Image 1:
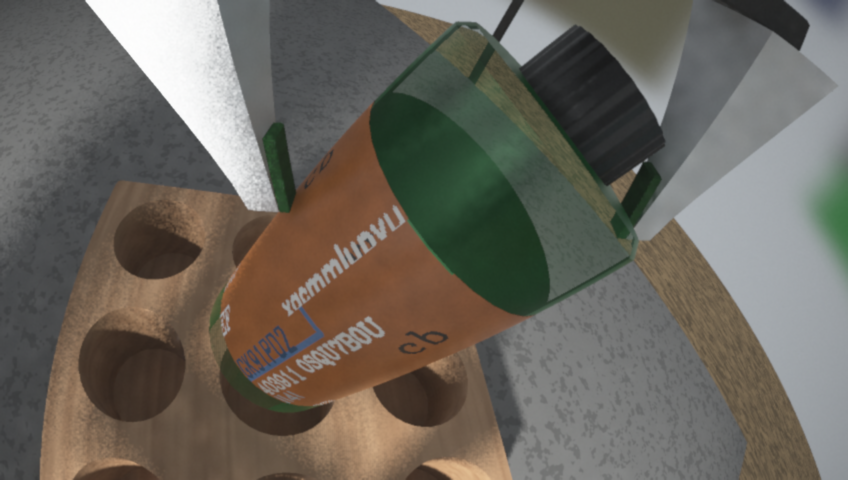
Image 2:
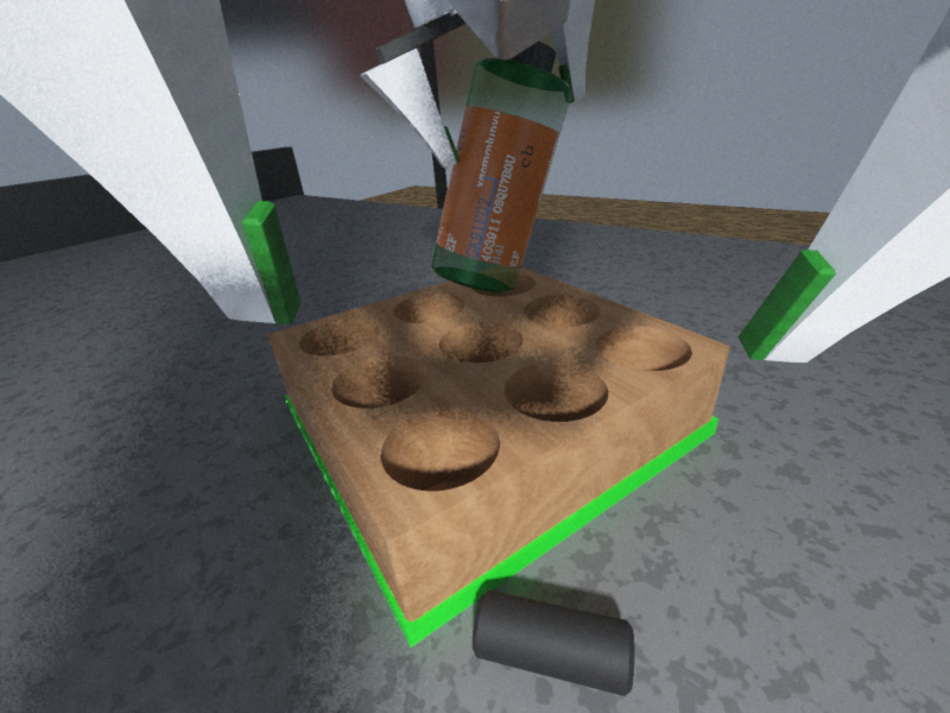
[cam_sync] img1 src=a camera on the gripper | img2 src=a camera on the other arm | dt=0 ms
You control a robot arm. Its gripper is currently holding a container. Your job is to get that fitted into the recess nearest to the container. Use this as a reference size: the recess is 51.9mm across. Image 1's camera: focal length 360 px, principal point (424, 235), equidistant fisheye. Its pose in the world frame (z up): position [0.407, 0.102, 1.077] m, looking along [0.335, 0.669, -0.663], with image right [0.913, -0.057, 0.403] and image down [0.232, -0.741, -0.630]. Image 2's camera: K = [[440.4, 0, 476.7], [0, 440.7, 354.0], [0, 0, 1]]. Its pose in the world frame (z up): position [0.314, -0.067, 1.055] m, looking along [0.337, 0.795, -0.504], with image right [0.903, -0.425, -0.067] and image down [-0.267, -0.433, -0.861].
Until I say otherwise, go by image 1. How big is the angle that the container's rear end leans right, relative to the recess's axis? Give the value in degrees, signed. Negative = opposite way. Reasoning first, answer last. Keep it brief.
Bottom at (278, 339)
50 mm back along its center line: (368, 272)
If it were straight, that would be at (297, 246)
The difference has a component of 76.4 px right
At about 4.46 px/mm, that's 76.4 / 4.46 = 17.1 mm
Its rear end leans asin(17.1 / 50) = 20° that way, so its bottom points left
So: +20

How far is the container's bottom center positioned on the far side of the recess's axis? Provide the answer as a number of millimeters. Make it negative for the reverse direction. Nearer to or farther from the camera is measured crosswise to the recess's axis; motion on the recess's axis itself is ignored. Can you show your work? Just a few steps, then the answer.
Image 1: bottom at (278, 339), recess at (279, 376)
Image 2: bottom at (472, 279), recess at (480, 340)
Let g be the gap along the axis, d the offset away from image 1's camera, and s the offset to the right in image 1
s ≈ -2.6 mm
In image 1 it looks 11.9 mm out along the axis: 0.31 g + 0.95 d + 0.02 s = 11.9
In image 2 it looks 35.2 mm out along the axis: 0.88 g + 0.44 d + 0.18 s = 35.2
Solving: g = 40.9 mm, d = -0.8 mm
So: -0.8

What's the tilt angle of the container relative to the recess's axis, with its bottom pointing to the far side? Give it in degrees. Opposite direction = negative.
-1
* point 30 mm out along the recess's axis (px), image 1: (284, 351)
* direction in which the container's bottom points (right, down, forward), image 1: [-0.69, 0.51, 0.51]
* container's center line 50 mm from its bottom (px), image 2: (495, 187)
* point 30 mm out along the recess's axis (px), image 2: (477, 295)
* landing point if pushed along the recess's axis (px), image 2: (477, 342)
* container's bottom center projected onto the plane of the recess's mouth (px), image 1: (272, 377)

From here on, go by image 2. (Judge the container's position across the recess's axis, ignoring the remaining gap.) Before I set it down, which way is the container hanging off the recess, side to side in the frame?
Left

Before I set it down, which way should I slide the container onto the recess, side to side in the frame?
Right
